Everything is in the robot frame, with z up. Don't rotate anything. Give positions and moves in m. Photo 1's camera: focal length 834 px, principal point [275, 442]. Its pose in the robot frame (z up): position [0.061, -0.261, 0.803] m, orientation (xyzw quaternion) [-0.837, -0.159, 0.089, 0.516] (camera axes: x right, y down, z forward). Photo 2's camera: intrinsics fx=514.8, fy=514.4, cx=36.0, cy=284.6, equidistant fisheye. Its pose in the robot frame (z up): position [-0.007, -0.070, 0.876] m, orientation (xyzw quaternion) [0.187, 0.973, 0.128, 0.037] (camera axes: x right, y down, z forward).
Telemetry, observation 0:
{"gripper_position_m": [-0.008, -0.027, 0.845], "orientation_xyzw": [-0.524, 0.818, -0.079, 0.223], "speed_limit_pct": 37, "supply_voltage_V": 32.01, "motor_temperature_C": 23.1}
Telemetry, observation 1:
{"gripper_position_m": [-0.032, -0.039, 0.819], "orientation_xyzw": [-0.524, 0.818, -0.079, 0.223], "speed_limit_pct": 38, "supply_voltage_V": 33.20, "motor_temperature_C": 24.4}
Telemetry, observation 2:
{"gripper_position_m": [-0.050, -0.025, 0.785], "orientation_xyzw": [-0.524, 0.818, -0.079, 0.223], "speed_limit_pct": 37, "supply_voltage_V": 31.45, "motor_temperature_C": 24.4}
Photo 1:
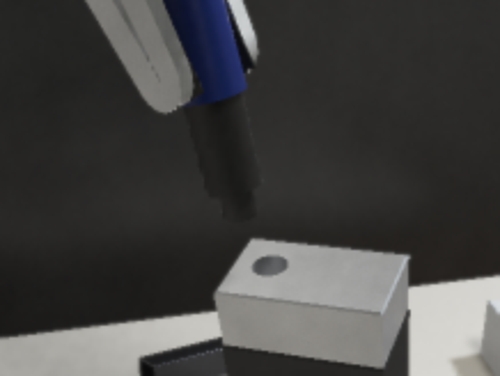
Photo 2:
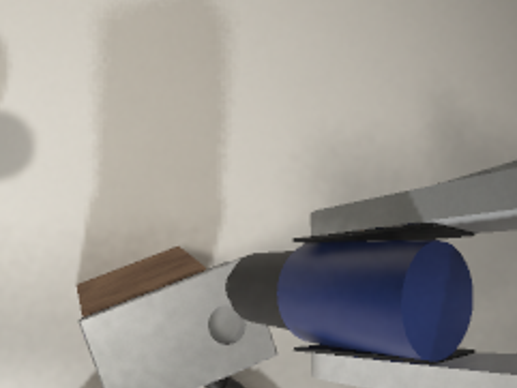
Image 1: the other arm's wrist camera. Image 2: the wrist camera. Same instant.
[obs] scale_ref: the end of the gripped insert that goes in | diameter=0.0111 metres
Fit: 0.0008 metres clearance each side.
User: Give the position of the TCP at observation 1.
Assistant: [-0.032, -0.039, 0.819]
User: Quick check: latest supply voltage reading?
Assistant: 31.45 V
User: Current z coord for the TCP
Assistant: 0.785 m
